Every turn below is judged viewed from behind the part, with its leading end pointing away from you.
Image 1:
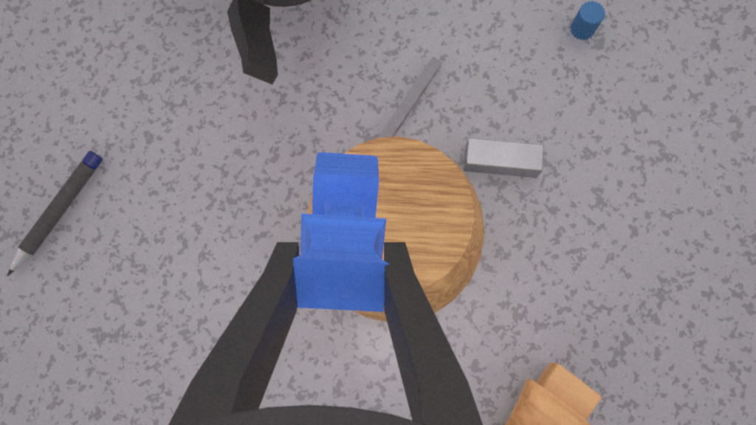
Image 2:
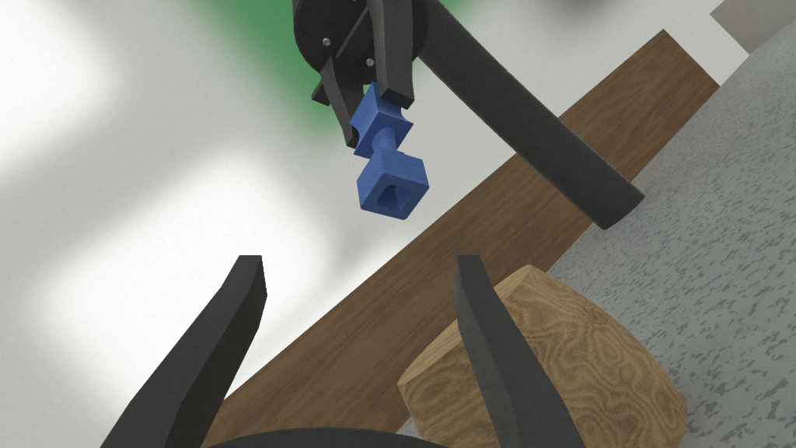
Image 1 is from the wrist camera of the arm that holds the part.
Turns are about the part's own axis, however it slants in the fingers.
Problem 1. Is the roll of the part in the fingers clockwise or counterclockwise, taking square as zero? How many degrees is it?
Clockwise, 4.5 deg
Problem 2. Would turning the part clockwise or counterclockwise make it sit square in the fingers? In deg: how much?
Counterclockwise, 4.5 deg
